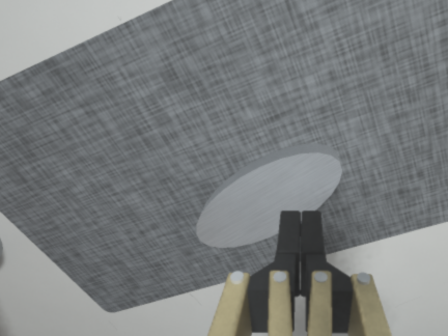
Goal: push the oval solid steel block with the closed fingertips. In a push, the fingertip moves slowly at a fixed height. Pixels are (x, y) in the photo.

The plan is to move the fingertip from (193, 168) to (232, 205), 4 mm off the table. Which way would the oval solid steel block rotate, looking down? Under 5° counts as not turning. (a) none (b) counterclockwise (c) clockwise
b
